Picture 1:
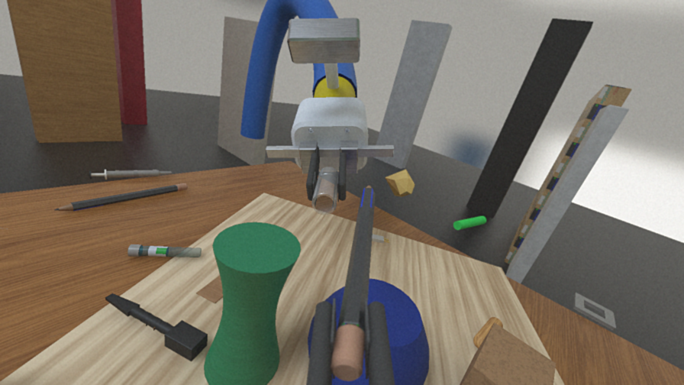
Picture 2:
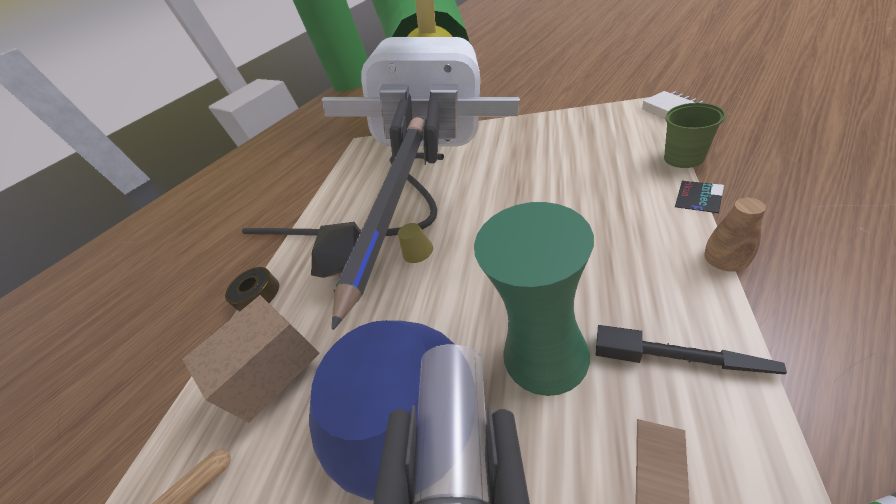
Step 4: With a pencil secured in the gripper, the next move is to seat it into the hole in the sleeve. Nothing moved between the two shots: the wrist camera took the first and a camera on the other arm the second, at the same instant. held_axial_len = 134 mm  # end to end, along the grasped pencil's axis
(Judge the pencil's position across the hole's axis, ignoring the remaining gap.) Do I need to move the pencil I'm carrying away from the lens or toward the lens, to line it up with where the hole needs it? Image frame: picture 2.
I need to move it away from the lens.
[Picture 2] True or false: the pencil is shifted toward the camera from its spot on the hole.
True
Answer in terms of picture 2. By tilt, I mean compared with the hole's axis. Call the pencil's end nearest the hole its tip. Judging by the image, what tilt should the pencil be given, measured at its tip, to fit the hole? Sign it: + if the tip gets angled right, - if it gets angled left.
6°
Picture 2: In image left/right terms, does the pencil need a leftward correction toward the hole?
No
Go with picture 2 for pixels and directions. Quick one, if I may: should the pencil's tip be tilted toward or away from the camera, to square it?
Toward
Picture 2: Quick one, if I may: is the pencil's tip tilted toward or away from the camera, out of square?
Away
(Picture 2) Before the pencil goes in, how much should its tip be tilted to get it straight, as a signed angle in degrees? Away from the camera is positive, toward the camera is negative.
-2°
